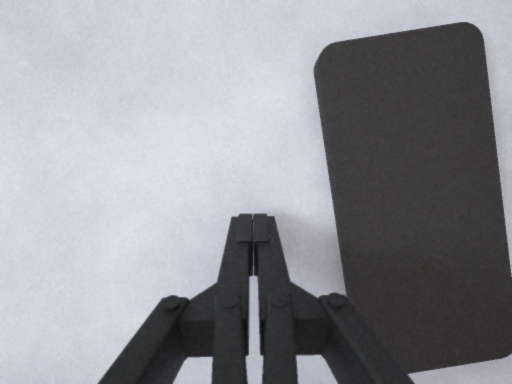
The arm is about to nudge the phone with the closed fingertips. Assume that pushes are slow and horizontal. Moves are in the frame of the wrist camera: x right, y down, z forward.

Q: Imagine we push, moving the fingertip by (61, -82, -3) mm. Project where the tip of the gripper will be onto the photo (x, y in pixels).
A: (398, 35)

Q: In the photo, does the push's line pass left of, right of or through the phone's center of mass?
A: Left of it

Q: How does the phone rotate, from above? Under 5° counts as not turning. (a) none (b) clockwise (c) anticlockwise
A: b
